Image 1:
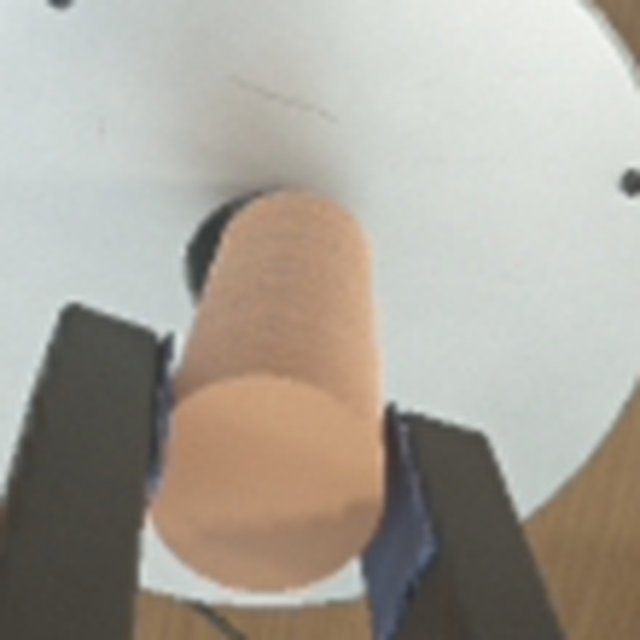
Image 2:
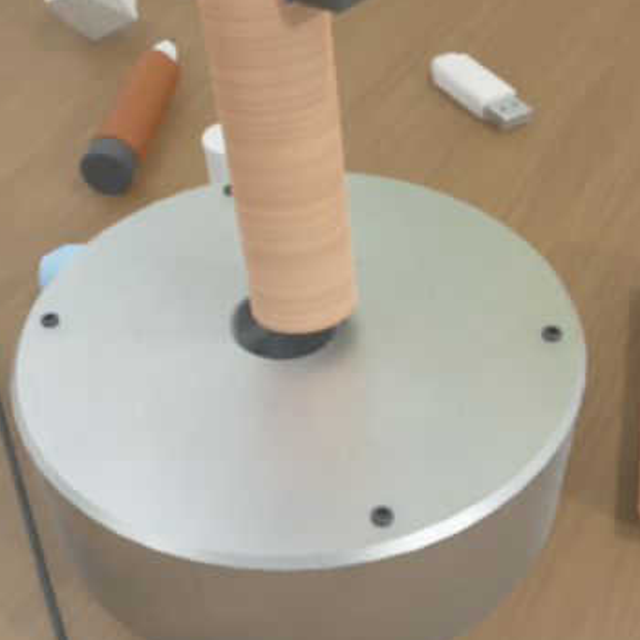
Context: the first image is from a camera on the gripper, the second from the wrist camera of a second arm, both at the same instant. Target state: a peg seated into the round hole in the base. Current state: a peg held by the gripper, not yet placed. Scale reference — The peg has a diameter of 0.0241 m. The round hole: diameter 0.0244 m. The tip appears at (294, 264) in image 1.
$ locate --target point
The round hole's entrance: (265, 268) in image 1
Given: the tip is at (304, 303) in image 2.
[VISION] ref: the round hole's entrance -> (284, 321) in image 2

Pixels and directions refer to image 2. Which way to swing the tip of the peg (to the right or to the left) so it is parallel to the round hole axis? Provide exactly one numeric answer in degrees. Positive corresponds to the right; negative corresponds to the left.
-4

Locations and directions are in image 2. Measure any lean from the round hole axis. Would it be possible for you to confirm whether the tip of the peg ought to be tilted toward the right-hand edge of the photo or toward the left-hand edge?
It ought to be tilted toward the left-hand edge.

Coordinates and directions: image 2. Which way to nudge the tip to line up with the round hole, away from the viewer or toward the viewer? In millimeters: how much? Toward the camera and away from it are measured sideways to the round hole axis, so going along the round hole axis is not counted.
toward, 0.6 mm

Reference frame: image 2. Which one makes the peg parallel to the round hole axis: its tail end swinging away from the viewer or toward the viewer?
toward

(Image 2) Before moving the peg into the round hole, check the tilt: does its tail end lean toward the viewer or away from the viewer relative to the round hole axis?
away

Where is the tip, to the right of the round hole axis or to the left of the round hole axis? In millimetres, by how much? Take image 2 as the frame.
right, 4.8 mm

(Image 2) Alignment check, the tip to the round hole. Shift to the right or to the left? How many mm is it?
left, 4.8 mm

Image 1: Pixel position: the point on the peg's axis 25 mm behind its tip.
(288, 307)

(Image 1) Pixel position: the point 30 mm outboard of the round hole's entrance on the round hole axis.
(280, 346)

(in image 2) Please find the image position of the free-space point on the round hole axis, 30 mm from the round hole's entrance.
(276, 213)

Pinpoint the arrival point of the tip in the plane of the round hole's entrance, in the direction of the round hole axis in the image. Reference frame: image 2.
(305, 318)

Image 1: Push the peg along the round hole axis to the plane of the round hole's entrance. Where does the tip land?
(292, 254)

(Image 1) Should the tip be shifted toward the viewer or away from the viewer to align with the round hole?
away

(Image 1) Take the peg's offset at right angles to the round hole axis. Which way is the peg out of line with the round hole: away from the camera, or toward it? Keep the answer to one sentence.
It is out of line toward the camera.

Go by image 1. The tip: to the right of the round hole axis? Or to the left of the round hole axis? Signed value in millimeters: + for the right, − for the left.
+4.6

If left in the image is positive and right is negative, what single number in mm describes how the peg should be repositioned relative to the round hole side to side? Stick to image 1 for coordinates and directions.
+4.6 mm
